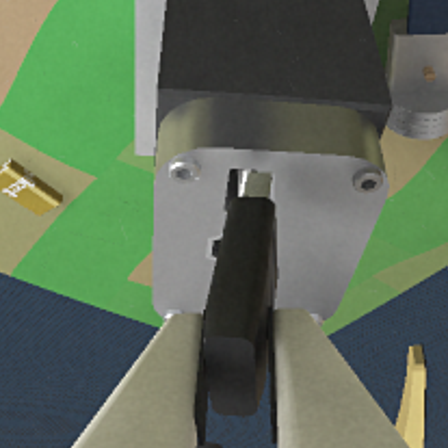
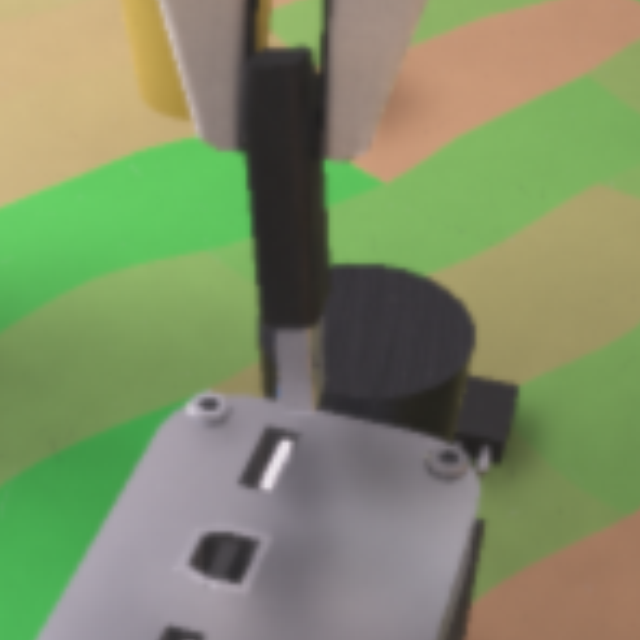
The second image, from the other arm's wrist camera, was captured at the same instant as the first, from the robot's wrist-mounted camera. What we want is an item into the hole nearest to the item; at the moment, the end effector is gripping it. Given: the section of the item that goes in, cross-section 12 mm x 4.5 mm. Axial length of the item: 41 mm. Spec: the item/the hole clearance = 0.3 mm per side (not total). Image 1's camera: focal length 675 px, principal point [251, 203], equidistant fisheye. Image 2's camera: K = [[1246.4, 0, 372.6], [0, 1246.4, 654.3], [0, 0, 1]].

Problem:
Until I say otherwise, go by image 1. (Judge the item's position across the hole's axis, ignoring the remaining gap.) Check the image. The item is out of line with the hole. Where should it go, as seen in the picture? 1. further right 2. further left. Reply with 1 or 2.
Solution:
2
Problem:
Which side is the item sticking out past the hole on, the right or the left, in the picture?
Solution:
right
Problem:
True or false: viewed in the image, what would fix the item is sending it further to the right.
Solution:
False
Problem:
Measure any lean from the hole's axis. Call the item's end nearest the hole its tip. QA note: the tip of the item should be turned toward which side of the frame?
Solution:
Left
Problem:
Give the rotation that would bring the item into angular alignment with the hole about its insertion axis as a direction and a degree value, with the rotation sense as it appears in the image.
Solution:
clockwise 9.9 deg
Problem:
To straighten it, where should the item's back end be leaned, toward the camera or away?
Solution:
It should be leaned away from the camera.
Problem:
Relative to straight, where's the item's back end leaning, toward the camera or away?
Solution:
It's leaning toward the camera.
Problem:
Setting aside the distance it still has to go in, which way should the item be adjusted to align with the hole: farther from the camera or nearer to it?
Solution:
Farther
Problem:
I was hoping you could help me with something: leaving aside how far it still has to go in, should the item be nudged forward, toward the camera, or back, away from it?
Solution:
back
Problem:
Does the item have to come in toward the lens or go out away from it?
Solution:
out
